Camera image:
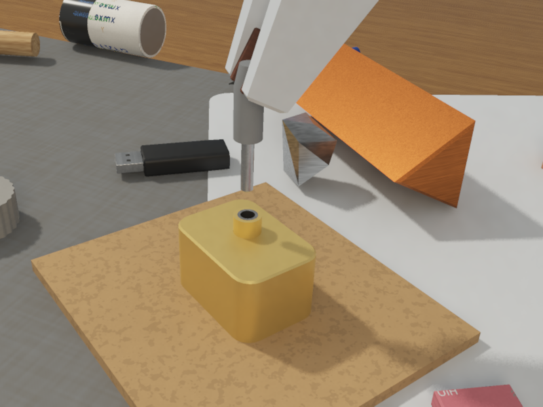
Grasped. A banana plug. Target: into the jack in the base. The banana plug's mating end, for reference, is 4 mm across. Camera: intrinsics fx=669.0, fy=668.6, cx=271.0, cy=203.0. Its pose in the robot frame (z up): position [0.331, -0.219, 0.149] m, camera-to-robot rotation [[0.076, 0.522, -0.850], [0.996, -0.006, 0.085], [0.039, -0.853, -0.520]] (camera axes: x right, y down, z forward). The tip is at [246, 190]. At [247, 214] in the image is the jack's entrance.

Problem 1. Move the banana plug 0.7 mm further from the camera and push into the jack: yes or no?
No. That move goes the wrong way. Move the banana plug 0.7 mm nearer to the camera. Then push it straight in.

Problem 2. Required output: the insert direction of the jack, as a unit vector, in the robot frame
[0.00, 0.00, -1.00]

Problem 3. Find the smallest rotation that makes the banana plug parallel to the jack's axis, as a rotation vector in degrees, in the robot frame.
[0, 1, 0]

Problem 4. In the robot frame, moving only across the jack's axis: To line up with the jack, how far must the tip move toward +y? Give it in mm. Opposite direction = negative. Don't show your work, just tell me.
0.4

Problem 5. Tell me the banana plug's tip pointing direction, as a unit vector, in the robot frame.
[0.01, 0.00, -1.00]
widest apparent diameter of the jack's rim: 15 px
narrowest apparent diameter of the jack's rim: 8 px
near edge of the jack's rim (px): [247, 218]
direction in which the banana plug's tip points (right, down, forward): [-0.04, 0.86, 0.51]

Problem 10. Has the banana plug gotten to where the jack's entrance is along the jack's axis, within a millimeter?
no
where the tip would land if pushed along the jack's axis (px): [246, 213]
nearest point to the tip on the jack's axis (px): [248, 191]
